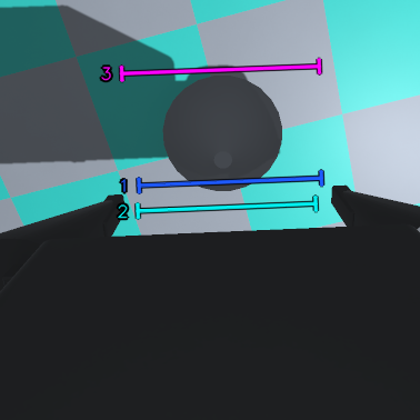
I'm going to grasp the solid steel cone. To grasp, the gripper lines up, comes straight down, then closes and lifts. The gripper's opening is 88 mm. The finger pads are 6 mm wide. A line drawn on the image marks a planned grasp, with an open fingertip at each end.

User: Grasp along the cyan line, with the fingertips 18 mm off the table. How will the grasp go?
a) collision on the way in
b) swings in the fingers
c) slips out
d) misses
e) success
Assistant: d
